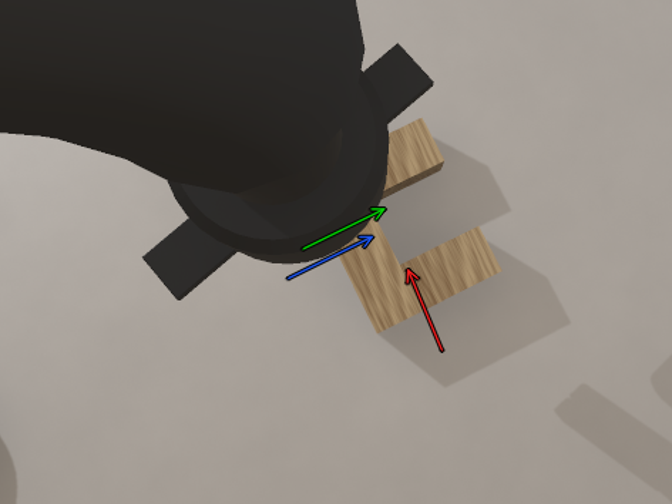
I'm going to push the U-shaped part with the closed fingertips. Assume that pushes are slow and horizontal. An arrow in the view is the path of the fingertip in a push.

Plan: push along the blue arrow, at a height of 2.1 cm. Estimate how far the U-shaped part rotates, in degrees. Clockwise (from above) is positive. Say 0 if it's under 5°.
0
